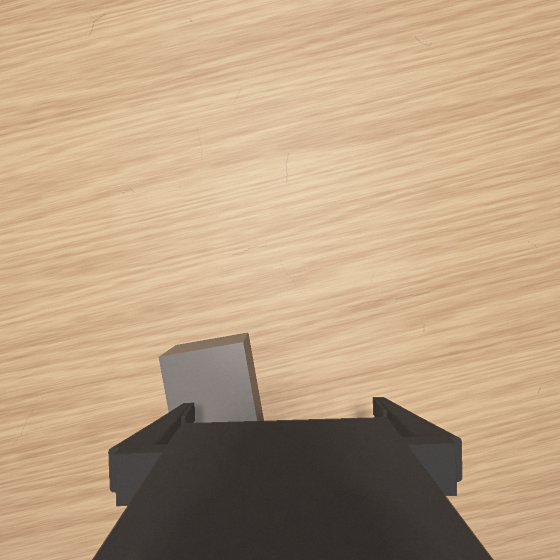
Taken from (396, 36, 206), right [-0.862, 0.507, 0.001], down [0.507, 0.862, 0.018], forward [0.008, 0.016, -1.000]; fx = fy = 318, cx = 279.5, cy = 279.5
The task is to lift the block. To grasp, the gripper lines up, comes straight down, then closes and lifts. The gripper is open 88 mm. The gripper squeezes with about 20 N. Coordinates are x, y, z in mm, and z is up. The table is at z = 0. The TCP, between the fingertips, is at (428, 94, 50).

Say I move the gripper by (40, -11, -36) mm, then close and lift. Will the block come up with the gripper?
Yes

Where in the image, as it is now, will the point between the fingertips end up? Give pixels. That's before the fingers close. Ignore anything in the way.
(217, 400)

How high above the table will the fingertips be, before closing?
13 mm

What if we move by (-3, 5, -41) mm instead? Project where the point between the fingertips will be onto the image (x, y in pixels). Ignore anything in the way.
(290, 384)
